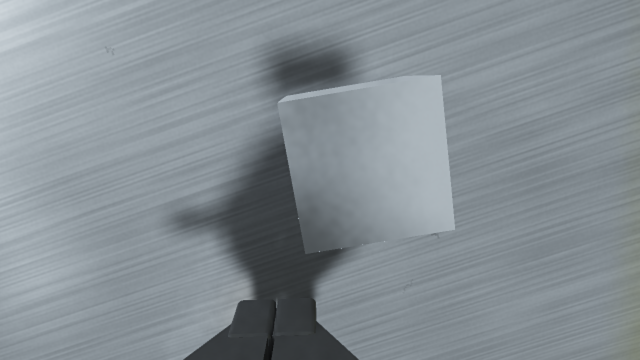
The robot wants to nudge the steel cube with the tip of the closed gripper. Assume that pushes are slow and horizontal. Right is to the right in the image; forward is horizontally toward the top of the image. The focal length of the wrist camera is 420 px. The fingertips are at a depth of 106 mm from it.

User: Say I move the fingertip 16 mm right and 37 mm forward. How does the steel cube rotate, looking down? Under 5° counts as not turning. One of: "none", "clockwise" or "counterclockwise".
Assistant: clockwise

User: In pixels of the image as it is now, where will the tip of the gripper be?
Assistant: (343, 180)

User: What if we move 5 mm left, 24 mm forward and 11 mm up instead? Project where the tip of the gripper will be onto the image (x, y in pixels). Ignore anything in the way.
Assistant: (246, 249)
